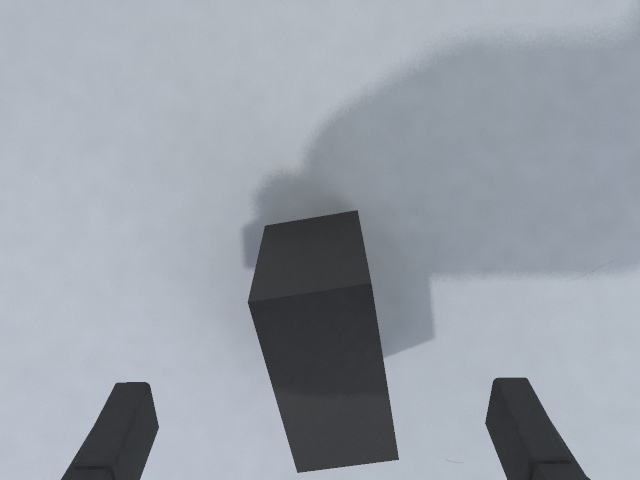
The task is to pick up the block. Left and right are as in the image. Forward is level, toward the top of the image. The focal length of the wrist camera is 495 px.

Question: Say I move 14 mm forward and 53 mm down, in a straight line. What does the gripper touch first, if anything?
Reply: Nothing

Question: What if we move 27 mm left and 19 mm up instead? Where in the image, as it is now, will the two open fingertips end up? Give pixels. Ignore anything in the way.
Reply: (7, 469) and (392, 464)

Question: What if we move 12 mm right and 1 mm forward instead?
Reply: (201, 403) and (535, 399)
